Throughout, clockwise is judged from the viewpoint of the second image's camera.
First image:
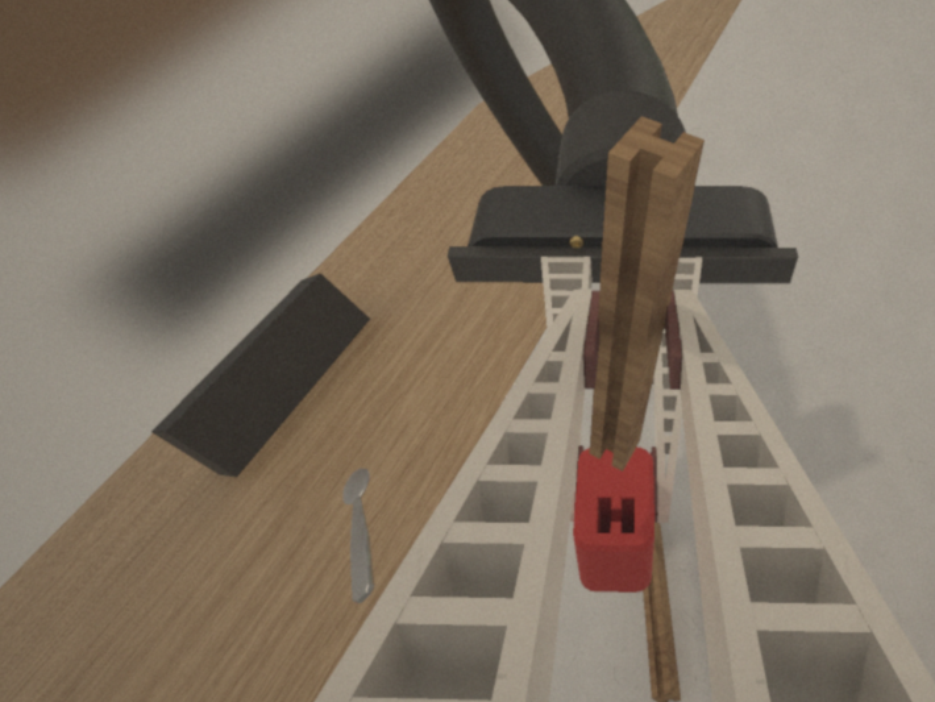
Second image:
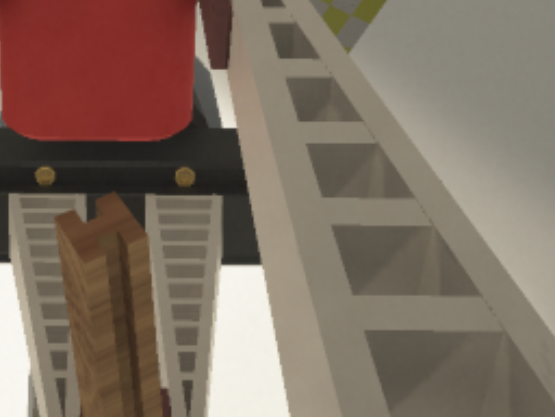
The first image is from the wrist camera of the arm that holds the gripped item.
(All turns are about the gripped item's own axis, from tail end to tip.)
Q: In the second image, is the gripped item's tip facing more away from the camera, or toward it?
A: Toward

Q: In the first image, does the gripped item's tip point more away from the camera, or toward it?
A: Away

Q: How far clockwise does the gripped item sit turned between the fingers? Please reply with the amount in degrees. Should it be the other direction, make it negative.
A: -27
